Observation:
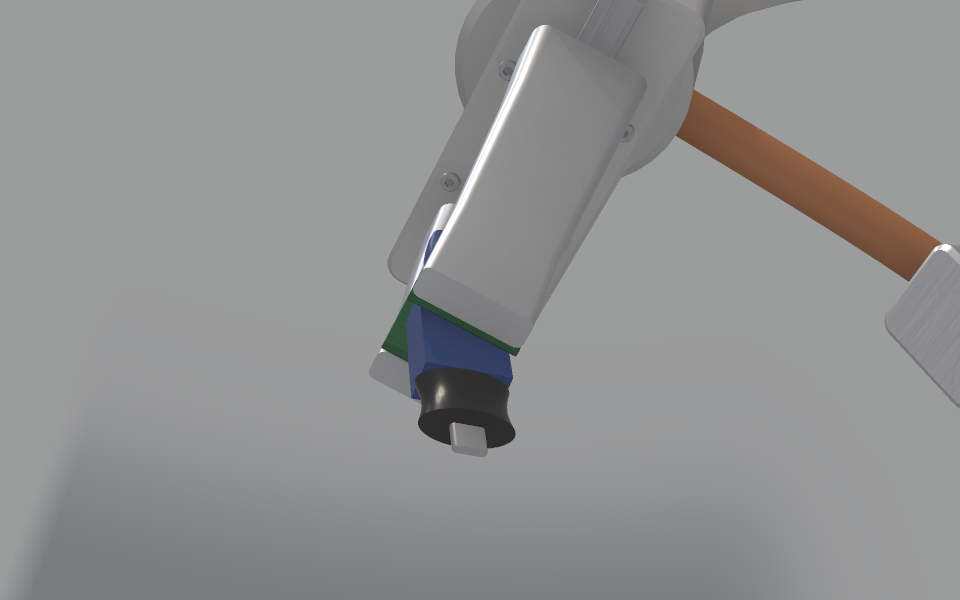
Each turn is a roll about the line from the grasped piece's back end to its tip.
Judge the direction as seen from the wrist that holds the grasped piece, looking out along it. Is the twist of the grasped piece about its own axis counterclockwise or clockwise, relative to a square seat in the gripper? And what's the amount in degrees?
7 degrees clockwise

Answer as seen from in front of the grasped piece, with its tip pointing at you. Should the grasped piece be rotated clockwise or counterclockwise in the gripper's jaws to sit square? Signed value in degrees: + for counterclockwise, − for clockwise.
-7

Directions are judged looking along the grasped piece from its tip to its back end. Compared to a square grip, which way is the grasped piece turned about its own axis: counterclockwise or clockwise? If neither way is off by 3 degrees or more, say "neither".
Counterclockwise
